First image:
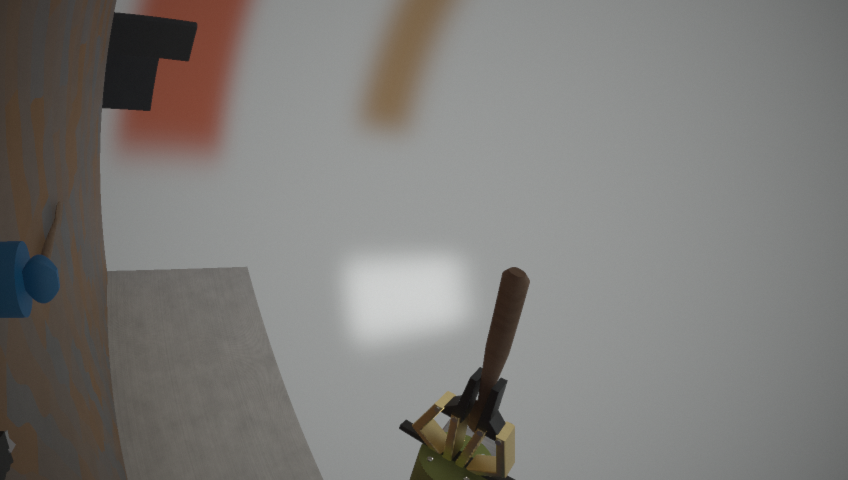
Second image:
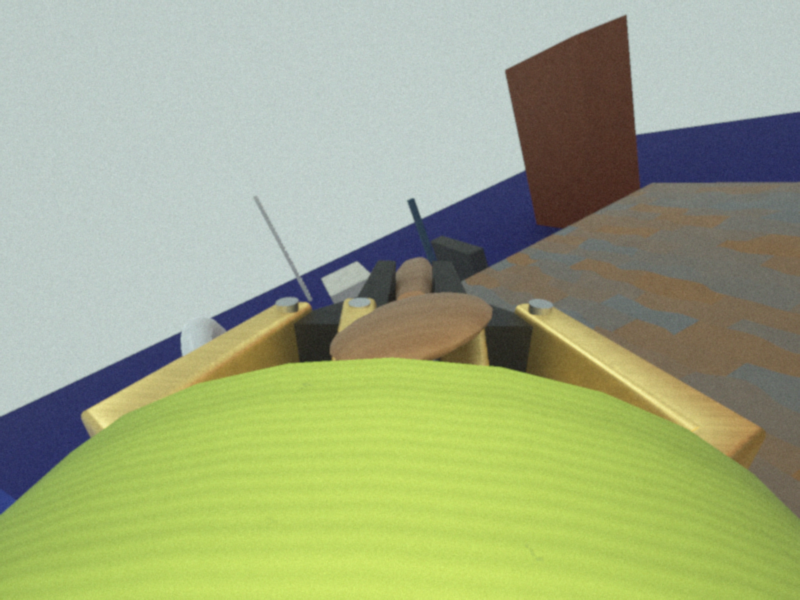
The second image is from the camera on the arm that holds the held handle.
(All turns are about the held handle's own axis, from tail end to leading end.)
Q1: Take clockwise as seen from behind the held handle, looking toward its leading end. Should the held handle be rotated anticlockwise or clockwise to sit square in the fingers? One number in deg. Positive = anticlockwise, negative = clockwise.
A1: -14
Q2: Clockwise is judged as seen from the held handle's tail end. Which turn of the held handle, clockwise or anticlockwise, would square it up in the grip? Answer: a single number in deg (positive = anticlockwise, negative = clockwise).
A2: -14
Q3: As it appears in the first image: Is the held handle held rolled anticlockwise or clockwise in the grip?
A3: Clockwise
